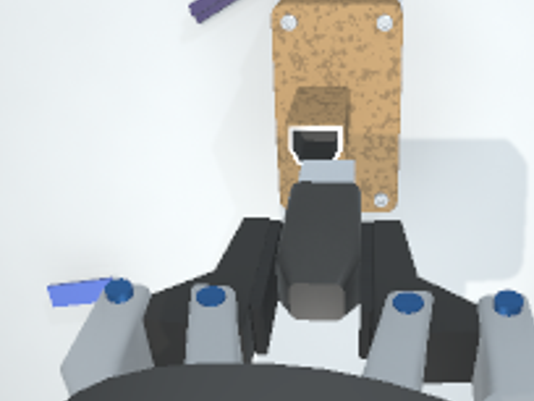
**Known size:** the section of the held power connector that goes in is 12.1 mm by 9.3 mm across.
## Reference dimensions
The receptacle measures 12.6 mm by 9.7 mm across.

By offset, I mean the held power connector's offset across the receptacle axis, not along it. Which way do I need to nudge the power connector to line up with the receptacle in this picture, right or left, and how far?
Left, 4.5 mm

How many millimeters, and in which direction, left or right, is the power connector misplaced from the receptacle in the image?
4.5 mm, right

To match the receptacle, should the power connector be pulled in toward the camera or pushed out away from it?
Pushed out
